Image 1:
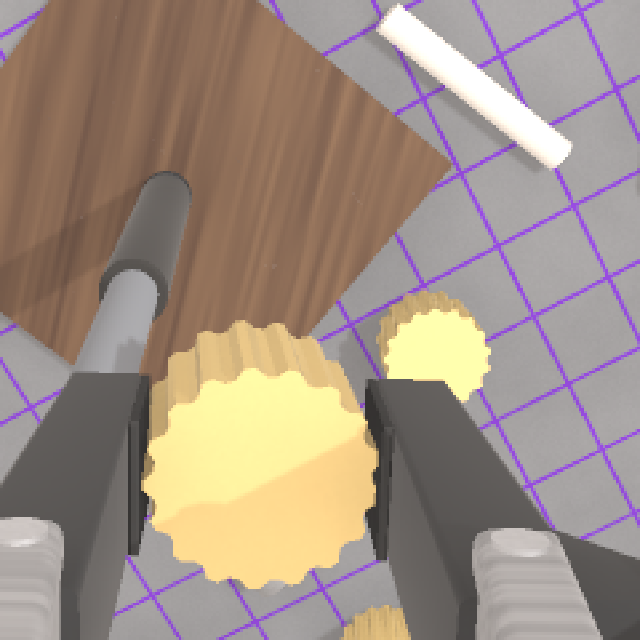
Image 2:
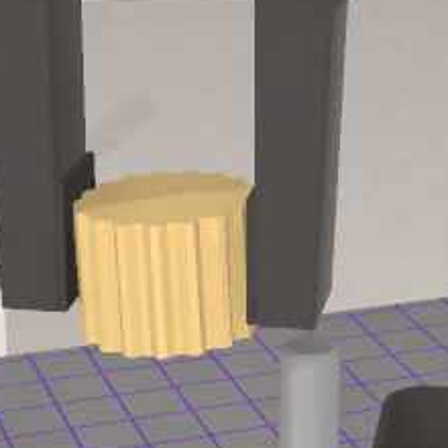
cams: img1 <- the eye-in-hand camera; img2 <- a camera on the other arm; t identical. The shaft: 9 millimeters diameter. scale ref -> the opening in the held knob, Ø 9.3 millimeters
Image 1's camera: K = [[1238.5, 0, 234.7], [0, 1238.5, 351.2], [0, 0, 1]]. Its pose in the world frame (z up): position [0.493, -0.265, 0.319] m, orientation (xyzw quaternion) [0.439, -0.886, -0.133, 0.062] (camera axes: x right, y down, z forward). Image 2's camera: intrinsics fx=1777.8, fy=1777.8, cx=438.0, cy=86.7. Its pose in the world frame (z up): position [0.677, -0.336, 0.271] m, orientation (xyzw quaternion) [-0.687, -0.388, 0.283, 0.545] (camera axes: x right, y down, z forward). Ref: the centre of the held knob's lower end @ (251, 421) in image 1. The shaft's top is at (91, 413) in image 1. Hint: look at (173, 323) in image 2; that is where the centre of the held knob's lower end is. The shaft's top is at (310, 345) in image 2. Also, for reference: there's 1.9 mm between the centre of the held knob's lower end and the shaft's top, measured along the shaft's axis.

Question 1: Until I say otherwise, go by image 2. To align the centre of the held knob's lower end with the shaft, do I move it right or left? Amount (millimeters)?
right, 20 mm
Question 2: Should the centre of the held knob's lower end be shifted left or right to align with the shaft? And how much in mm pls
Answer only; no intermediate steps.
right, 20 mm
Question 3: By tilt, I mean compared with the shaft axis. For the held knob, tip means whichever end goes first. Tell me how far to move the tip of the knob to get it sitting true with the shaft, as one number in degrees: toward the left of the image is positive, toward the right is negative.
3°
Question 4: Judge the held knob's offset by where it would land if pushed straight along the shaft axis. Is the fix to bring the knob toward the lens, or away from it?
Toward the lens, 4 mm.
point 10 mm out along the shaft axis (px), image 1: (81, 441)
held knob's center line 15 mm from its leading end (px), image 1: (259, 465)
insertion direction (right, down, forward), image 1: [0.01, -0.29, 0.96]
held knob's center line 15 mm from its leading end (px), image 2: (167, 227)
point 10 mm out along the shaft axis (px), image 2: (311, 281)
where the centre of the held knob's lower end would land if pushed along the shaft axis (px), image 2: (173, 335)
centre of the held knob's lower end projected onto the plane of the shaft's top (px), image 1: (251, 416)
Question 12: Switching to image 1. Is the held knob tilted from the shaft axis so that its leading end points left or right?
left
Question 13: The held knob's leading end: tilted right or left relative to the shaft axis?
left
